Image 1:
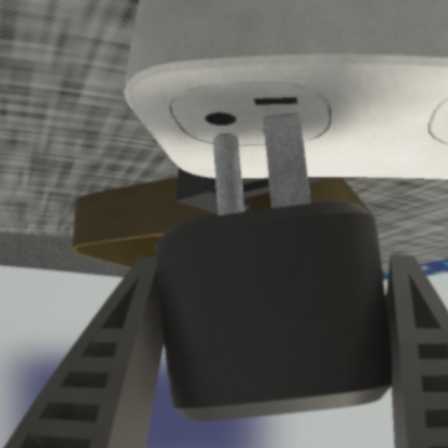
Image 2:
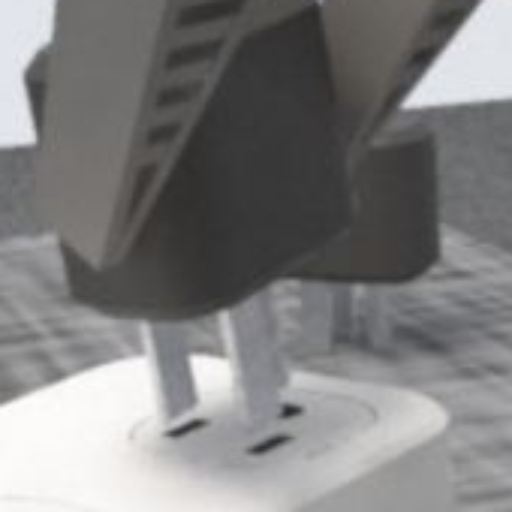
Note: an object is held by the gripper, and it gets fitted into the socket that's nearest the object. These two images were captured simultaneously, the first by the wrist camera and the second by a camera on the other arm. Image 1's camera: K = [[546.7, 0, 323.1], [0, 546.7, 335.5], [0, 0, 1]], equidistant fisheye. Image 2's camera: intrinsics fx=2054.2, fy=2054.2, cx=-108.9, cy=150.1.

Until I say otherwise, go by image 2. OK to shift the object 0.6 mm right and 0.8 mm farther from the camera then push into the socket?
No. Swing the object's rear end 6.7 deg right and 3.1 deg farther from the camera, pivoting on its tip. Then make that move, and guide it straight in.
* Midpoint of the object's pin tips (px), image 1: (256, 132)
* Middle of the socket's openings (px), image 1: (251, 117)
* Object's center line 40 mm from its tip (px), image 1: (279, 350)
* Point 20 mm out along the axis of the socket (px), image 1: (247, 220)
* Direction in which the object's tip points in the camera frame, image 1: [-0.11, -0.99, 0.00]
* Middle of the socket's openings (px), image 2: (252, 424)
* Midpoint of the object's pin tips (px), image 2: (245, 402)
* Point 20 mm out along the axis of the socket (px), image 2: (241, 268)
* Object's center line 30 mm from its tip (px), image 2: (199, 172)
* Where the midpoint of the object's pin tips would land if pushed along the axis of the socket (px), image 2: (247, 426)
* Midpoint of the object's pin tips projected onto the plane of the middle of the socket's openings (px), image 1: (257, 117)
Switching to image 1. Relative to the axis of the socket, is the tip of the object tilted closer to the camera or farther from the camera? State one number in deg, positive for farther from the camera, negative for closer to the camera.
-2.4
